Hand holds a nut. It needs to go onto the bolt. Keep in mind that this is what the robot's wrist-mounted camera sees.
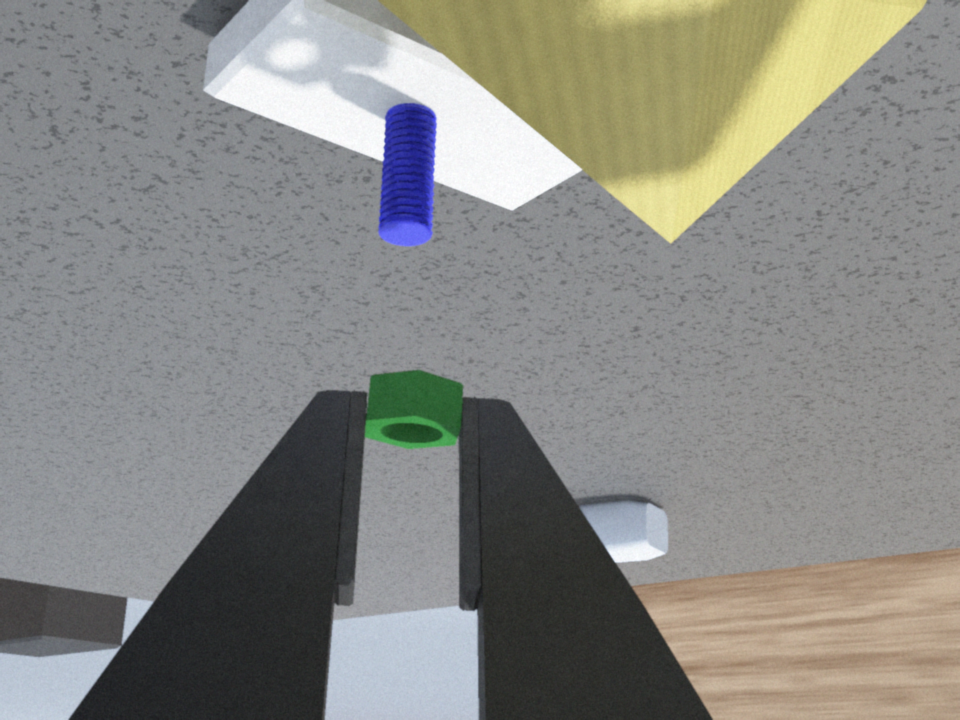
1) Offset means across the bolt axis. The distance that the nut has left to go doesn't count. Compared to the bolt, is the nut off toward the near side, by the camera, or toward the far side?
Toward the far side, 1.7 mm.

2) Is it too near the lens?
No

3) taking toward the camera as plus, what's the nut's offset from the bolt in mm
-1.7 mm

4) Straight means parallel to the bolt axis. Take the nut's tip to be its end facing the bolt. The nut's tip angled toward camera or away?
away

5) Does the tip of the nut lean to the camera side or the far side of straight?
It leans to the far side, by 2°.

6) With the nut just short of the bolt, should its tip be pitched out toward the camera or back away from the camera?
Out toward the camera

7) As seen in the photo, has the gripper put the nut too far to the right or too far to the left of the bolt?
It has put it too far to the right.

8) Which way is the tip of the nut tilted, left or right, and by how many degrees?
Right, 2 degrees

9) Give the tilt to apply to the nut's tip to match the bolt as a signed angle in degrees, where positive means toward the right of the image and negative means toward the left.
-2°
